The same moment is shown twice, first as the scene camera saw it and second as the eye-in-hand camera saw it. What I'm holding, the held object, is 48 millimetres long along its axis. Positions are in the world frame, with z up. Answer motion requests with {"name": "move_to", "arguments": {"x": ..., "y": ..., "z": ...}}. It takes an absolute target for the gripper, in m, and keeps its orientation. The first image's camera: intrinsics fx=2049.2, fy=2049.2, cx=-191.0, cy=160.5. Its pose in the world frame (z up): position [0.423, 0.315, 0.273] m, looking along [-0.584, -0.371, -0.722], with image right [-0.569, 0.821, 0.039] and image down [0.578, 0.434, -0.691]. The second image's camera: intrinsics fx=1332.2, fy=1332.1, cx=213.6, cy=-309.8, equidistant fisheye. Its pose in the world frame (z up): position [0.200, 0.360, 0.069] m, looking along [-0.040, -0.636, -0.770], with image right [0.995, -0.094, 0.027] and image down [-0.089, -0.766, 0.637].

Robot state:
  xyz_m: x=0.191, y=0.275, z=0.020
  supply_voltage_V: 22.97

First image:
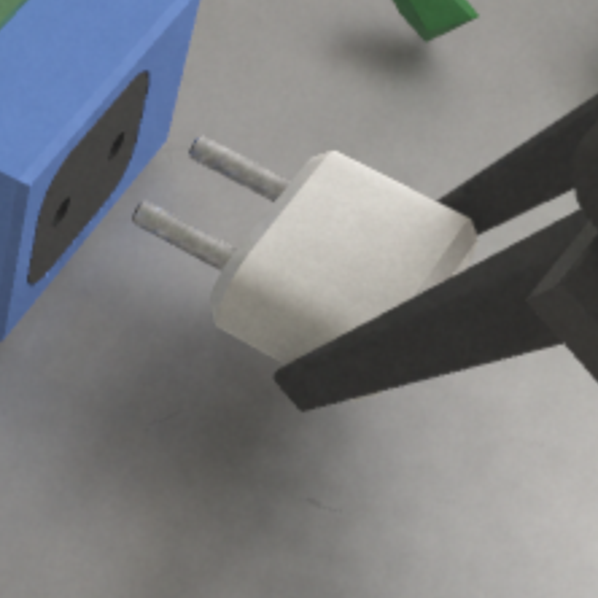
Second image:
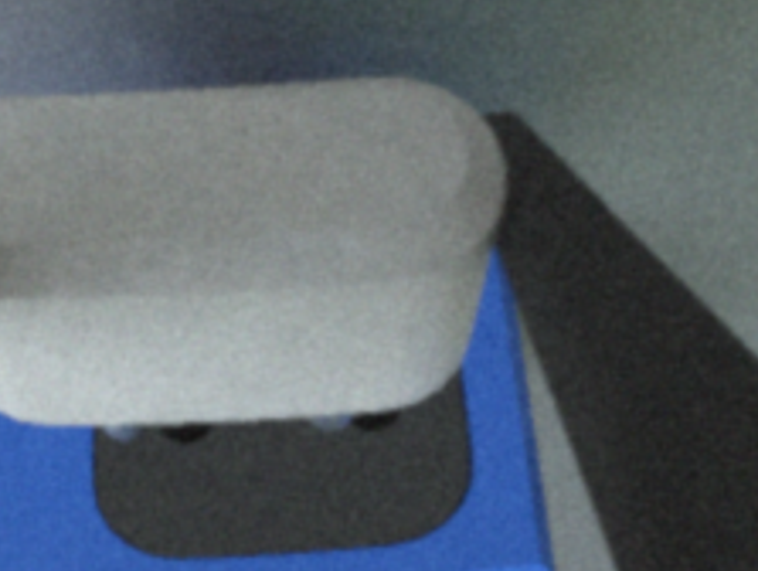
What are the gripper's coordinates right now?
x=0.191, y=0.275, z=0.020
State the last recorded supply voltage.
22.97 V
